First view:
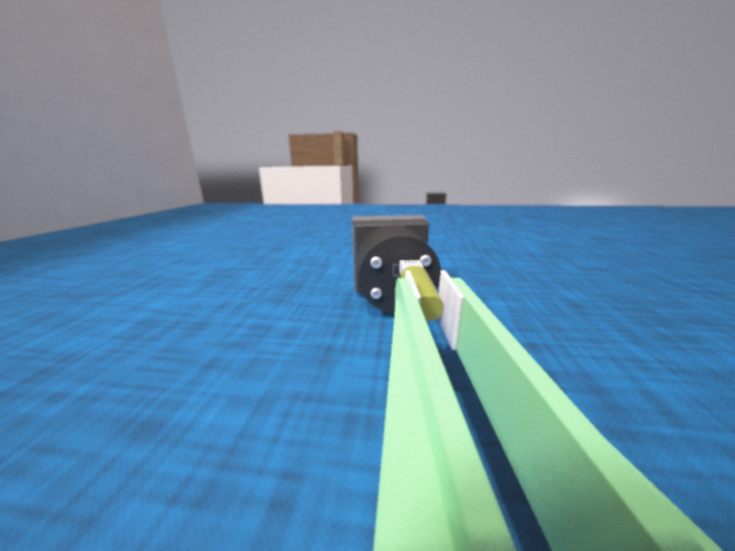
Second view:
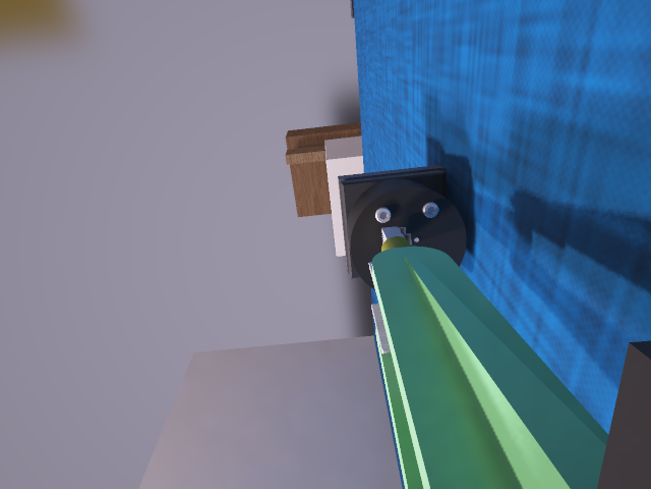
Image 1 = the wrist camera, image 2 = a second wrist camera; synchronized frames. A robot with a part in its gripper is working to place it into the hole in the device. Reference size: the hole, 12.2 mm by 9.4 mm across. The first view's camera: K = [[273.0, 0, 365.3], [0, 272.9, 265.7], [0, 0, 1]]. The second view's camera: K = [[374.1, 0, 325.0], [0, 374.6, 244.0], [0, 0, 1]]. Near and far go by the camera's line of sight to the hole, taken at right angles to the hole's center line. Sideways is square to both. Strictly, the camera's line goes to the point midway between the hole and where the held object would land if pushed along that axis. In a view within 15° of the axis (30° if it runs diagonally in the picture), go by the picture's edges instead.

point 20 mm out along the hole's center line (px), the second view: (406, 255)
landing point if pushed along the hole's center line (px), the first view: (408, 263)
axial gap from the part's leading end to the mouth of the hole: 3.9 mm
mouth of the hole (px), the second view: (397, 241)
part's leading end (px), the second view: (389, 239)

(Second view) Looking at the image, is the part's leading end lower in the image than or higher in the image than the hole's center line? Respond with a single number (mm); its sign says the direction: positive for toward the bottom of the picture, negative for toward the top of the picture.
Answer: -2.1
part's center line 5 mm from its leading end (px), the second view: (391, 243)
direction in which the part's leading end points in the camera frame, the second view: [0.00, -0.35, 0.94]
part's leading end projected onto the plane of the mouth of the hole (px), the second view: (388, 237)
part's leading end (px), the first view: (409, 265)
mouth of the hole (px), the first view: (403, 269)

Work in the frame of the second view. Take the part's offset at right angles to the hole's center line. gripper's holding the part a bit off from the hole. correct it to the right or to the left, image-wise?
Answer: to the right

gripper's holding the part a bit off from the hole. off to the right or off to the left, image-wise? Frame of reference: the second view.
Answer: to the left
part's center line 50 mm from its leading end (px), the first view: (427, 306)
